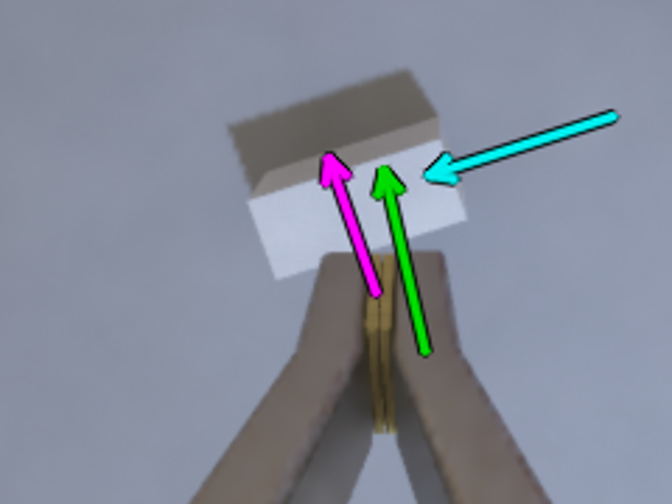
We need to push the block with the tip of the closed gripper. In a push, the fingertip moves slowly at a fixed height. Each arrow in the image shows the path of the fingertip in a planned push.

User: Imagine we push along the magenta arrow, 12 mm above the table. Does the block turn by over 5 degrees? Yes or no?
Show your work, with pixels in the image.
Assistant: The push goes from (376, 293) to (328, 158).
In the image, it goes mostly up.
The center of mass is at (361, 194).
The push's line passes left of the center of mass.
Pushing up, left of the center of mass, turns it clockwise.
Answer: Yes
